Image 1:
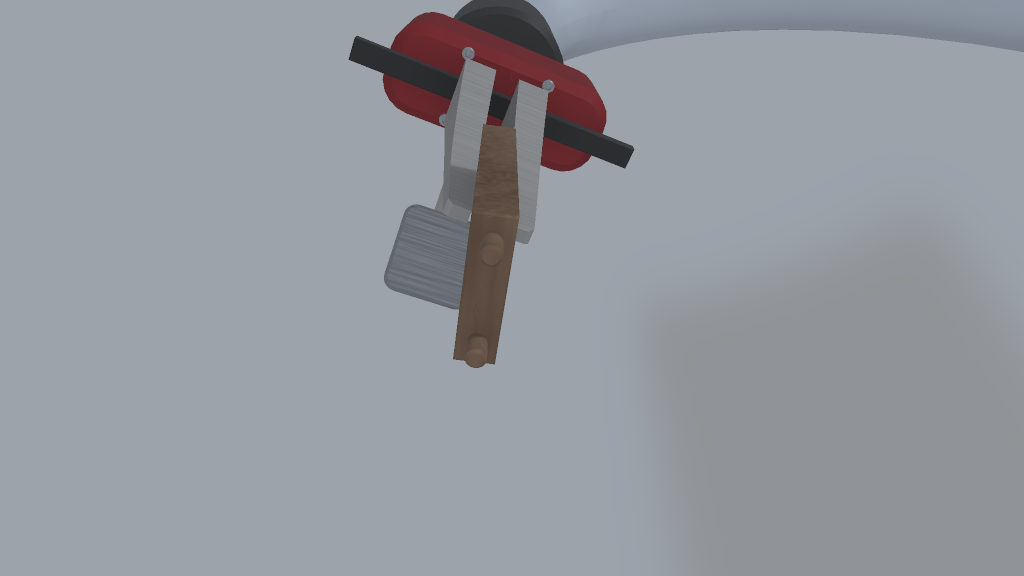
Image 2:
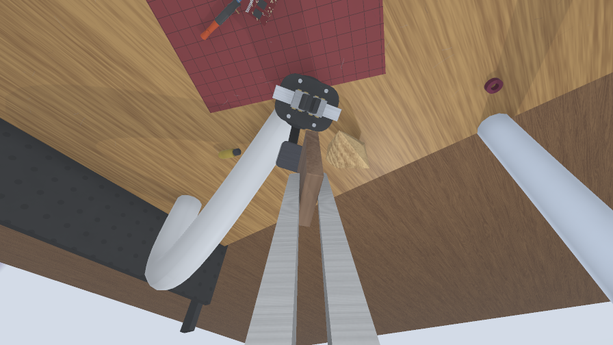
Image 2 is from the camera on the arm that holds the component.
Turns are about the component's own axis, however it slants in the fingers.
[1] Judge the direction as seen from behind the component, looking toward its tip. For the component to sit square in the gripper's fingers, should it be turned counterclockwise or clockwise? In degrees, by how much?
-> counterclockwise, 13°

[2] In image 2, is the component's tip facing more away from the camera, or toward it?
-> away

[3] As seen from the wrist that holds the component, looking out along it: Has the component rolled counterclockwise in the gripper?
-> no
